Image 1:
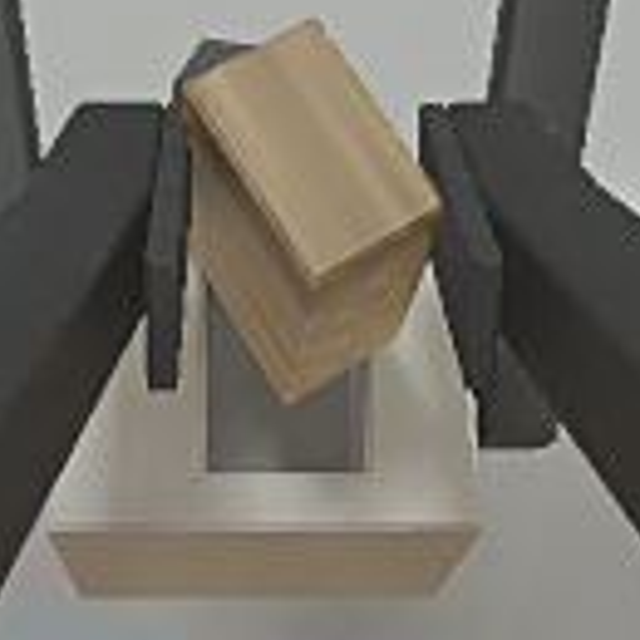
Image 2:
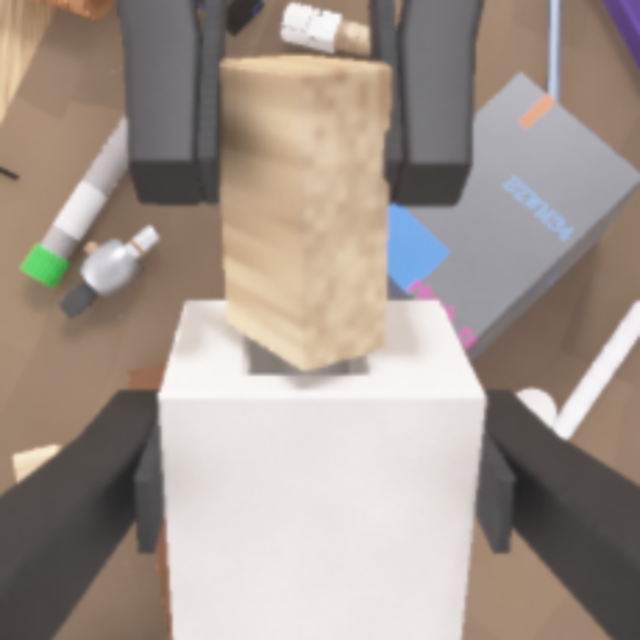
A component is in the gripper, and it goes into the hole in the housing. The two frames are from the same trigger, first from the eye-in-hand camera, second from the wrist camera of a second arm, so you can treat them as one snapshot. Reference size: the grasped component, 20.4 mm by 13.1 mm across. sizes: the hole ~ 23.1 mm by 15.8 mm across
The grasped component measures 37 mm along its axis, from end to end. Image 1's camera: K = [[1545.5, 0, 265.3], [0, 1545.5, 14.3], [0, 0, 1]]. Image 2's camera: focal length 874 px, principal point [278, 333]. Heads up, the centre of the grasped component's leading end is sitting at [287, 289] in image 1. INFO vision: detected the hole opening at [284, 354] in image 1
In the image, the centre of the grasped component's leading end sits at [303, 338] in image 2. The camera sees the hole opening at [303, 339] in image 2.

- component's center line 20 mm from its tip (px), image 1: [300, 219]
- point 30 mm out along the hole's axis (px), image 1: [296, 250]
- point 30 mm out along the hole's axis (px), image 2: [305, 134]
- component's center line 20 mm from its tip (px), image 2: [300, 198]
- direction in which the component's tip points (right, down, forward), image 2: [0.03, 0.93, 0.37]
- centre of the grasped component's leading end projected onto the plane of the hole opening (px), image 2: [302, 356]
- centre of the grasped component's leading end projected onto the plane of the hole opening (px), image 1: [286, 298]
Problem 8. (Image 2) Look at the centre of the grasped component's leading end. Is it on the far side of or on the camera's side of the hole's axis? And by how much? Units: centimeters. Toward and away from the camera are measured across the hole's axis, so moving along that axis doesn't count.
0.6 cm to the camera's side
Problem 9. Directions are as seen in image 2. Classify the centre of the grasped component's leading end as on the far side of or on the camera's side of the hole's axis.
camera's side
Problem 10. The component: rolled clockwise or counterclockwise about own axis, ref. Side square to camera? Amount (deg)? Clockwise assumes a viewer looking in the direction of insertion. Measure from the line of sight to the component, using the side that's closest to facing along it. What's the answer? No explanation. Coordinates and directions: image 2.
32° counterclockwise
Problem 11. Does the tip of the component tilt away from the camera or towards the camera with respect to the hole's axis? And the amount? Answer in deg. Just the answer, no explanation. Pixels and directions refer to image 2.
1° towards
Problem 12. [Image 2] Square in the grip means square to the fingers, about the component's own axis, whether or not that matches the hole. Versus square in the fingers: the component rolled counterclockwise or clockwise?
counterclockwise
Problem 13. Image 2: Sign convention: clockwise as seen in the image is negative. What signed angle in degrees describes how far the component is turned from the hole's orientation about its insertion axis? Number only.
31
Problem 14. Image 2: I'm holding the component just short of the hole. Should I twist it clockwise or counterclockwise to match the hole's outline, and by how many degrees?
Clockwise, 31 degrees.
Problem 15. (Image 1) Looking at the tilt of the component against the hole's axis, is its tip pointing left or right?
left
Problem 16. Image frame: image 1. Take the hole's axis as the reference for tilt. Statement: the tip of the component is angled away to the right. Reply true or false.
false
